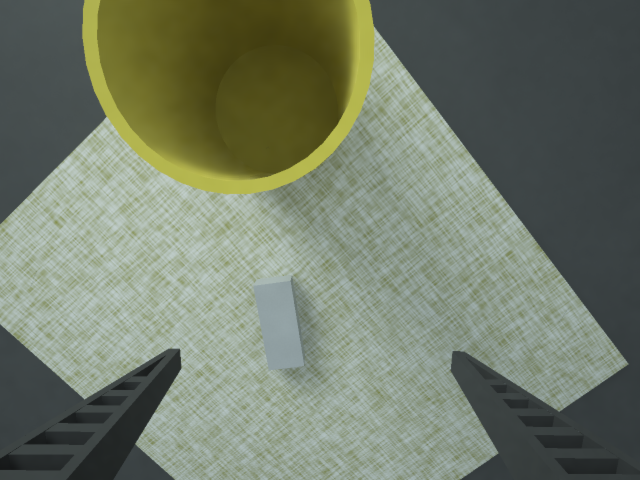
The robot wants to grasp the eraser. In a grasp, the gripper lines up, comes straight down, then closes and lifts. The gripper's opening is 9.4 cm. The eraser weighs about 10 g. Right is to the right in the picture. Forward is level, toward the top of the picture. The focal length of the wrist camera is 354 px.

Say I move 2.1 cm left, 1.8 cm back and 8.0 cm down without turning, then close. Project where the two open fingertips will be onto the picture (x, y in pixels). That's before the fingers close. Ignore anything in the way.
(199, 314) and (362, 315)

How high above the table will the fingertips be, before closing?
0.7 cm

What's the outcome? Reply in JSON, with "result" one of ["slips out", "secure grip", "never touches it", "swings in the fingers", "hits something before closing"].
{"result": "secure grip"}
